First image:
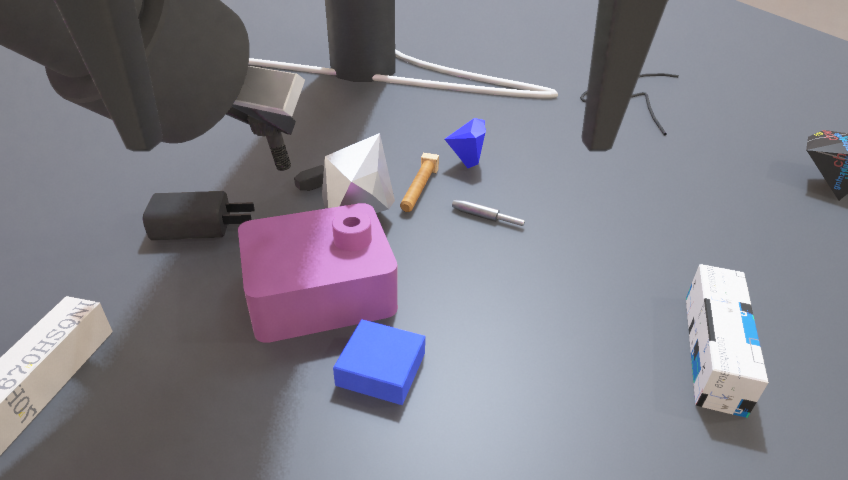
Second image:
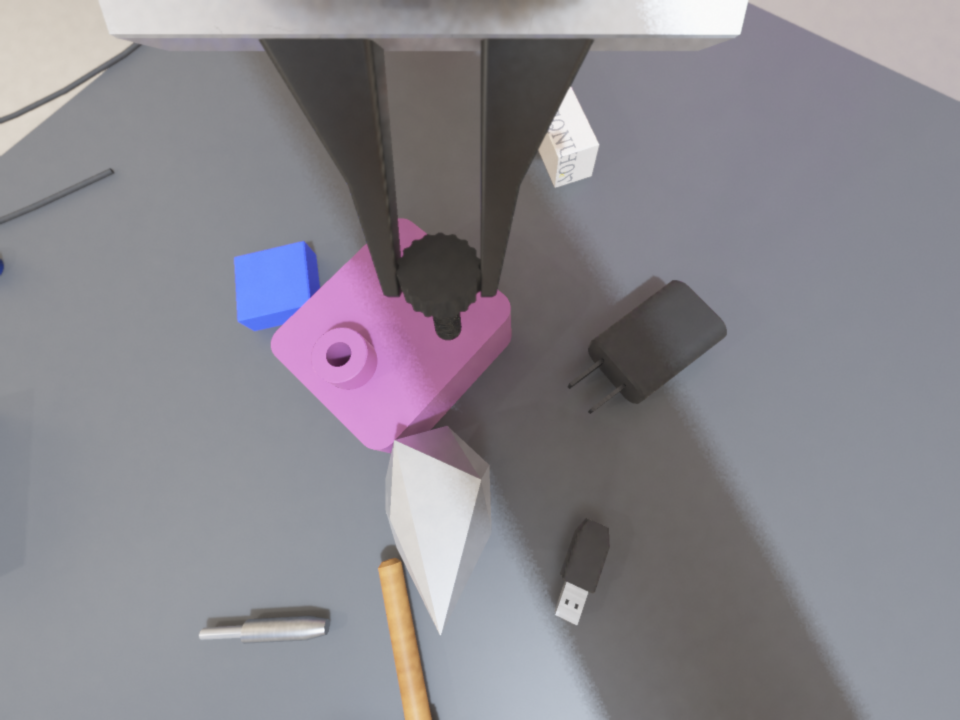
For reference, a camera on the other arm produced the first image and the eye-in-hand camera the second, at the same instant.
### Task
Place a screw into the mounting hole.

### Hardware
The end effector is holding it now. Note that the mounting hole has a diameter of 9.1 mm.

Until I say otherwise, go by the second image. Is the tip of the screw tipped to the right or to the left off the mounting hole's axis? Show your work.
Tip at (448, 329)
30 mm back along its center line: (439, 270)
If it were straight, that would be at (428, 283)
The difference has a component of 10.4 px to the right
At about 4.34 px/mm, that's 10.4 / 4.34 = 2.4 mm
Its tail end leans asin(2.4 / 30) = 5° that way, so its tip points to the left
So: left
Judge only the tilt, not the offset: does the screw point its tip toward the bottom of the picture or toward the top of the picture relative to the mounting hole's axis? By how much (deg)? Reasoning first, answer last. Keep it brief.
Tip at (448, 329)
30 mm back along its center line: (439, 270)
If it were straight, that would be at (428, 283)
The difference has a component of 13.9 px toward the top of the picture
At about 3.99 px/mm, that's 13.9 / 3.99 = 3.5 mm
Its tail end leans asin(3.5 / 30) = 7° that way, so its tip points toward the bottom of the picture
So: down, 7°
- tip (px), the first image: (284, 167)
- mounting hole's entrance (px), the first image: (351, 221)
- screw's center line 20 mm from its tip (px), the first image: (273, 133)
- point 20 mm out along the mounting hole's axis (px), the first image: (349, 188)
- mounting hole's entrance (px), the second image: (338, 354)
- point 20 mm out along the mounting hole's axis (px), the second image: (312, 335)
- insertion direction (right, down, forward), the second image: [0.08, 0.27, 0.96]
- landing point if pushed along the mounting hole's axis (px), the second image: (457, 349)
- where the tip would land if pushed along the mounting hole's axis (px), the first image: (288, 199)
